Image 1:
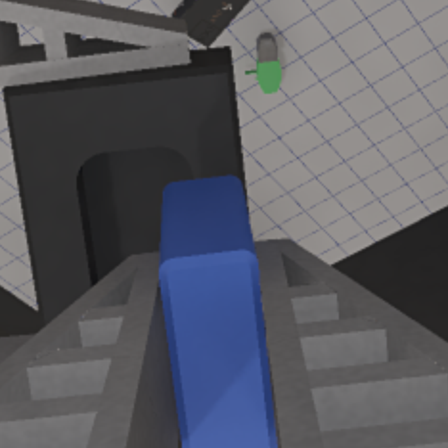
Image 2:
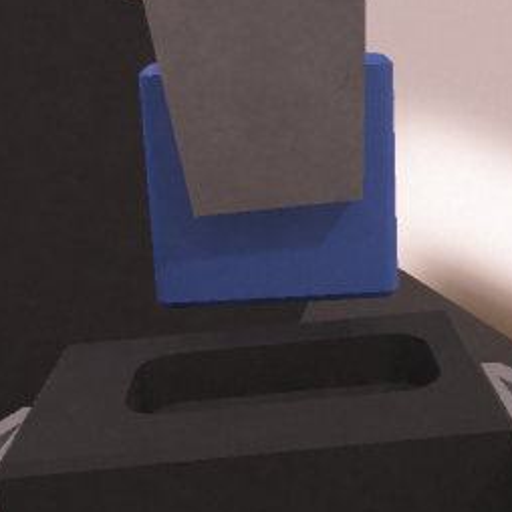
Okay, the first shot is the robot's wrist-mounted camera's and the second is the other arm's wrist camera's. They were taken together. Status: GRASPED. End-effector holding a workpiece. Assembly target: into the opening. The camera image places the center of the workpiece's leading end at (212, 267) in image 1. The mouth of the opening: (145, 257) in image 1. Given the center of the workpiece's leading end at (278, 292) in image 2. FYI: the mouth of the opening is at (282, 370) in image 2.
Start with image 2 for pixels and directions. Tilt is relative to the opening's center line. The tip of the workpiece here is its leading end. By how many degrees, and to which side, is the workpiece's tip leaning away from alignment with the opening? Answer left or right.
2 degrees, left

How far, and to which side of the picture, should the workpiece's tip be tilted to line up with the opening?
2° to the right

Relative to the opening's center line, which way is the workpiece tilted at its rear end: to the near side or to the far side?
Far side

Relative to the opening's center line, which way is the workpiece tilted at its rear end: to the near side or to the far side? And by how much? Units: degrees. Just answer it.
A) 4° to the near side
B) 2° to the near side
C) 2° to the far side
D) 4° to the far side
C

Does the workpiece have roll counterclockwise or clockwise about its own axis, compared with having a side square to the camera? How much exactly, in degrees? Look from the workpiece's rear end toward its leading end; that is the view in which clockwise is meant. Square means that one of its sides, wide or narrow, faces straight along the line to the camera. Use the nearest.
0°

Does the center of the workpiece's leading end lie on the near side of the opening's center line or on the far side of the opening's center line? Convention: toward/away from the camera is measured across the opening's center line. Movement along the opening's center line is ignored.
Far side
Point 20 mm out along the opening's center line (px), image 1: (131, 328)
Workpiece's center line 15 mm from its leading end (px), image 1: (217, 327)
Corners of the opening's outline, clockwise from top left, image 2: (139, 356), (421, 330), (448, 386), (118, 418)
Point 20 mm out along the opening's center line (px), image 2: (261, 163)
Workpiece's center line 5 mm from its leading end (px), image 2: (275, 244)
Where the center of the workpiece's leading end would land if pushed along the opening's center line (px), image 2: (282, 338)
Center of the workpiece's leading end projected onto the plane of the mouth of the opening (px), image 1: (212, 252)
